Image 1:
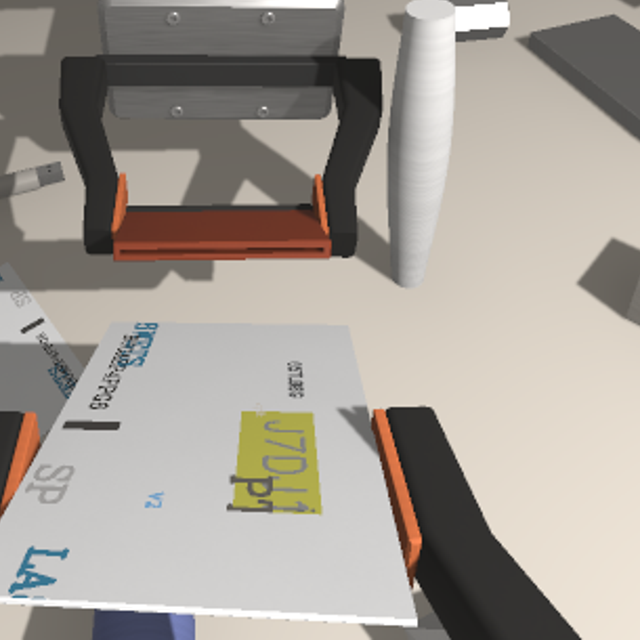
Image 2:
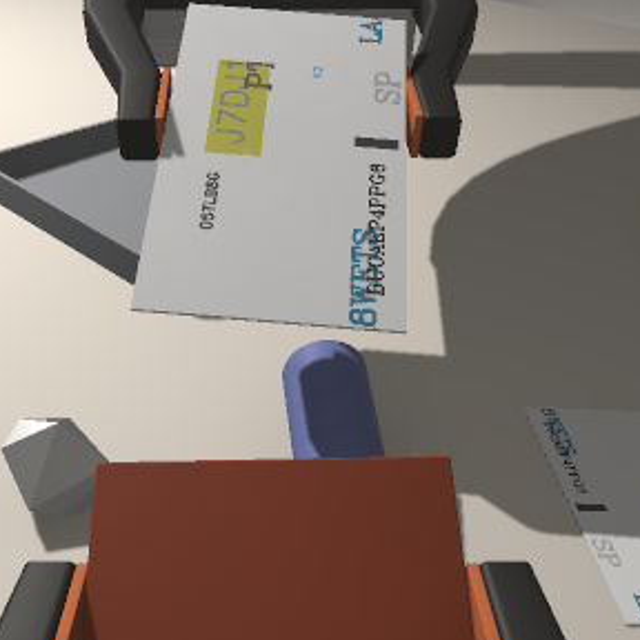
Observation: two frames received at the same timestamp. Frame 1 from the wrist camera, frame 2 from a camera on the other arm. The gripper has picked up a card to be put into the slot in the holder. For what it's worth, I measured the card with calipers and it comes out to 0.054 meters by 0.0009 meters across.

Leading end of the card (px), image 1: x=228, y=324
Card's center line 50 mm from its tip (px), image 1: x=208, y=443
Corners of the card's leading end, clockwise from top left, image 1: x=117, y=321, x=341, y=324, x=341, y=328, x=117, y=325
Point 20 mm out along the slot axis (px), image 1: x=224, y=274
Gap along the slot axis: 3.01 cm
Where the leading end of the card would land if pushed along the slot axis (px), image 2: x=271, y=476
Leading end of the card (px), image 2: x=268, y=321
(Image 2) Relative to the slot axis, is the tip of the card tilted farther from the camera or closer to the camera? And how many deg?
Closer, 1°
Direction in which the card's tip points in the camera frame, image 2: [-0.08, 0.86, -0.51]
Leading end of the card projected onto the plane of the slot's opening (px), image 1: x=223, y=282
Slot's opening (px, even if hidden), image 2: x=274, y=462
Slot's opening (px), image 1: x=222, y=251
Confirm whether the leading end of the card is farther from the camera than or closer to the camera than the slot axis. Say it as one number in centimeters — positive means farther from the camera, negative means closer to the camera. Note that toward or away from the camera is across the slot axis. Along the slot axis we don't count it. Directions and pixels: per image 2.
0.85
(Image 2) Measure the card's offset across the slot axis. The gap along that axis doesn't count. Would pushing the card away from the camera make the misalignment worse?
Yes
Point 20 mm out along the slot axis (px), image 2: x=271, y=352
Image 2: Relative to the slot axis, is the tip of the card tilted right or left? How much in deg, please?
Left, 6°
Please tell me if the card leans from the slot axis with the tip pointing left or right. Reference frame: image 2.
Left
